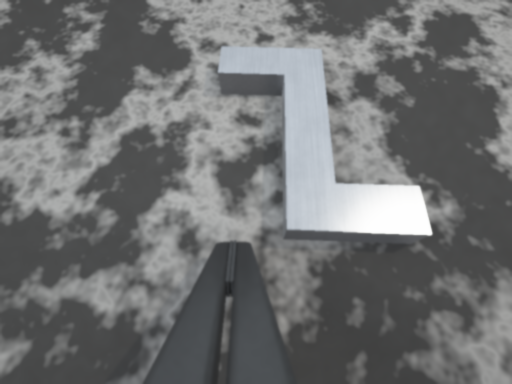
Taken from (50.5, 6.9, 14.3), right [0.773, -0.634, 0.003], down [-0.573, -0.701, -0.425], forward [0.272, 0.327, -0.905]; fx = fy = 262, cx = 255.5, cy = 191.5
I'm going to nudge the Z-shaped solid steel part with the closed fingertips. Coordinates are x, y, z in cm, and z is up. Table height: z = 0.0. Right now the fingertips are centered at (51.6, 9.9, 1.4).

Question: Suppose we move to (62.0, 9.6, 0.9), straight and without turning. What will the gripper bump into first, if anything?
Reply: The Z-shaped solid steel part
